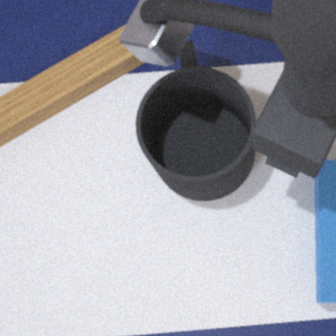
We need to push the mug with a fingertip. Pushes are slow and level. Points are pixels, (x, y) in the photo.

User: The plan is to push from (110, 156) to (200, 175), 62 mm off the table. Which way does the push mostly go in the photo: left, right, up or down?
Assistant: right

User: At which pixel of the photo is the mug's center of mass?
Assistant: (200, 134)

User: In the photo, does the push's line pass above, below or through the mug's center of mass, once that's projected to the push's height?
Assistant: Below it

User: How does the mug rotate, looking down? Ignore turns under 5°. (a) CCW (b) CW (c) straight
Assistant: a
